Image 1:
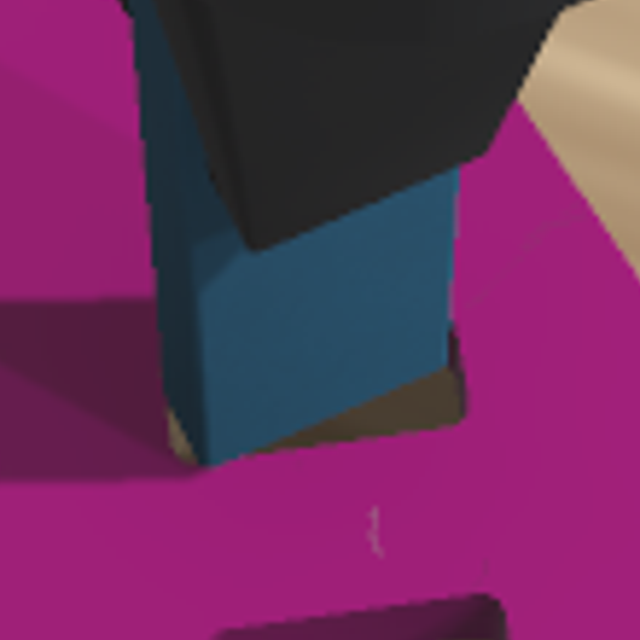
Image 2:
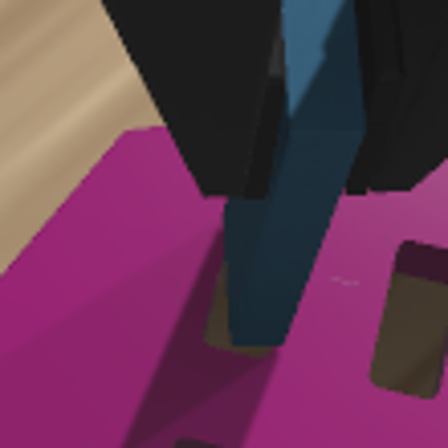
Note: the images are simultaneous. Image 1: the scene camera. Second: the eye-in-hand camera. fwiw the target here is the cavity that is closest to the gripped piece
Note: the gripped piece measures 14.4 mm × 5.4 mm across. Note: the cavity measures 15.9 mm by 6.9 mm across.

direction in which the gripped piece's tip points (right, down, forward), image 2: [0.00, 0.36, 0.93]
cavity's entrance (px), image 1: (314, 386)
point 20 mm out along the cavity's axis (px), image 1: (306, 191)
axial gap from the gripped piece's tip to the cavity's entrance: 1.3 mm
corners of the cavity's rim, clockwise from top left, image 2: (238, 199), (305, 215), (269, 360), (199, 343)
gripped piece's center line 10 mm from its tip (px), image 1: (304, 289)
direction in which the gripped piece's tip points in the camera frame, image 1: [-0.01, 0.20, 0.98]

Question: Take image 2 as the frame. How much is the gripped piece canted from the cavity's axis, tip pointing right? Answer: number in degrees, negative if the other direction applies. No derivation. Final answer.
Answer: -2

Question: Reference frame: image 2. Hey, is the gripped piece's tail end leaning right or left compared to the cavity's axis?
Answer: right

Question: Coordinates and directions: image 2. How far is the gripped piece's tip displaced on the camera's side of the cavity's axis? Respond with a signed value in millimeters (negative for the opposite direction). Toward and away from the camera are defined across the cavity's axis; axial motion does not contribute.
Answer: 0.4
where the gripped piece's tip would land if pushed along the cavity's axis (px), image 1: (306, 387)

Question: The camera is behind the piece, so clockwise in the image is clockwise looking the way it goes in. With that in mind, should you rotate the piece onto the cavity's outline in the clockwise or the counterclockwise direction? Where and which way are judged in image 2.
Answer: Rotate it in the clockwise direction.

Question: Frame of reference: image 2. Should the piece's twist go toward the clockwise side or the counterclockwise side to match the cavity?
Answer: clockwise
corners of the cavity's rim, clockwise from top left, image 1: (157, 348), (453, 306), (473, 424), (175, 466)
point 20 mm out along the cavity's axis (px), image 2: (268, 194)
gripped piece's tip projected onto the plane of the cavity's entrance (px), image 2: (252, 282)
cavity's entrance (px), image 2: (253, 278)
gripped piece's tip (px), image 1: (305, 376)
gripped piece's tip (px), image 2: (253, 277)

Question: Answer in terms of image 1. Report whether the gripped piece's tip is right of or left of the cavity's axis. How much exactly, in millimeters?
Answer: 0.4 mm left

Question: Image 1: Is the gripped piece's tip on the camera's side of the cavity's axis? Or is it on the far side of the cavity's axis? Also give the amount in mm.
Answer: 0.0 mm
